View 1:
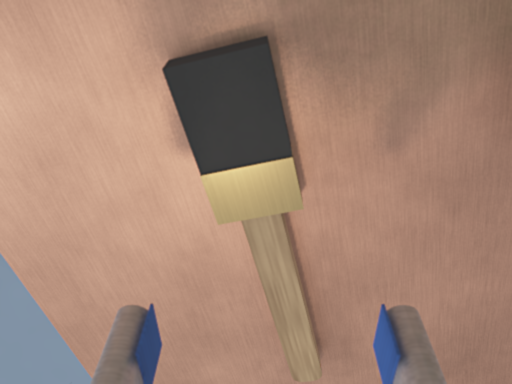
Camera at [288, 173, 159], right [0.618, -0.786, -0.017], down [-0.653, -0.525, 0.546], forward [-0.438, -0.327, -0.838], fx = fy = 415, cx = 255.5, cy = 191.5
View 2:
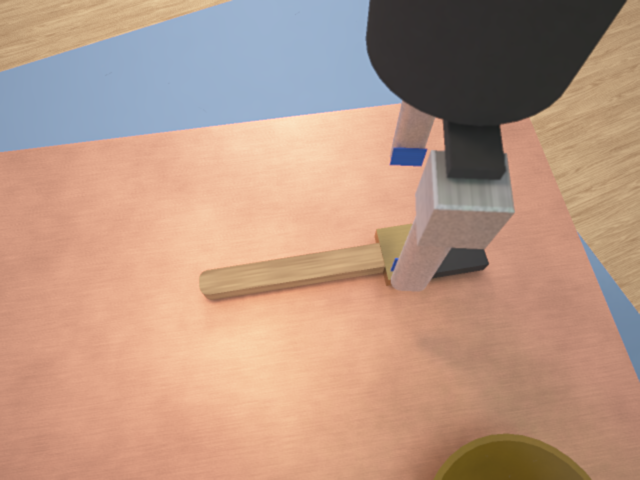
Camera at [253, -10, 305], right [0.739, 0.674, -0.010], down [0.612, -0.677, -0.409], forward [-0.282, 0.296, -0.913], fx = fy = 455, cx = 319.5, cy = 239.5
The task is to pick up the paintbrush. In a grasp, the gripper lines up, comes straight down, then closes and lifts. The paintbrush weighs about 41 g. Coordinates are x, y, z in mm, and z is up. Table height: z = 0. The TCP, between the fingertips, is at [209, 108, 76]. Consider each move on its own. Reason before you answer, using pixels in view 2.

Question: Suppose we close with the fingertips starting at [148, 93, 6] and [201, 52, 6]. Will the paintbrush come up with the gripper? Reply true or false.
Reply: Open fingertips: [312, 224] and [329, 311]
Their height above the table: 6 mm
Way in: clear.
The fingers overlap it by 6 mm from their tips.
Width at the pads: 17 mm
Once gripped, the pads press on it head-on.
Weight: about 41 g
Center of mass: [367, 259], 33 mm horizontally from the middle of where it's gripped
The pads can hold that.
Answer: true

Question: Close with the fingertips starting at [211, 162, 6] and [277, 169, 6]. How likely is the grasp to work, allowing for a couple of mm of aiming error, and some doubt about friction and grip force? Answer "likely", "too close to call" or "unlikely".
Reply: Open fingertips: [438, 213] and [520, 262]
Their height above the table: 6 mm
Way in: clear.
The fingers overlap it by 6 mm from their tips.
They meet a corner or a slope.
That's too steep for friction to hold.
Answer: unlikely

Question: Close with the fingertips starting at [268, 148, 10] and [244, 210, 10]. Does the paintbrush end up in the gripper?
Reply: Open fingertips: [495, 273] and [514, 194]
Their height above the table: 10 mm
Way in: clear.
The fingers overlap it by 2 mm from their tips.
They only catch its edge, so the first finger pushes it aside.
Answer: No

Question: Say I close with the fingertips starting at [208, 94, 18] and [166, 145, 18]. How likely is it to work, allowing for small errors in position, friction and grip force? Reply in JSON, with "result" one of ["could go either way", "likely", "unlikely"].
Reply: Open fingertips: [379, 269] and [379, 184]
Their height above the table: 18 mm
Way in: clear.
Between the pads: nothing. They close 5 mm short of it.
Answer: {"result": "unlikely"}

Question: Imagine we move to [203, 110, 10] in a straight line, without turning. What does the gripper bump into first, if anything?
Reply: Path of the gripper's tip: [406, 215] to [386, 251]
Height above the table: 76 mm to 10 mm
Nothing is in the way.
Answer: Nothing

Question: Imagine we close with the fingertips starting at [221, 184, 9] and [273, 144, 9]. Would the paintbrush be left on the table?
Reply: Open fingertips: [468, 199] and [498, 283]
Their height above the table: 9 mm
Way in: clear.
The fingers overlap it by 3 mm from their tips.
Width at the pads: 38 mm
Once gripped, the pads press on it head-on.
Weight: about 41 g
Center of mass: [367, 259], 79 mm horizontally from the middle of where it's gripped
The pads can hold that.
Answer: No
